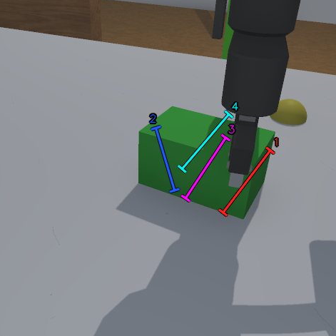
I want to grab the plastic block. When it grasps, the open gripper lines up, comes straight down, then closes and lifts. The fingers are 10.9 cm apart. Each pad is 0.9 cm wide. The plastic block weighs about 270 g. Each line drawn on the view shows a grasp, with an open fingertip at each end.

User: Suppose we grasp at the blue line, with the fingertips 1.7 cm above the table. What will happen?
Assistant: It slips out as the fingers close.
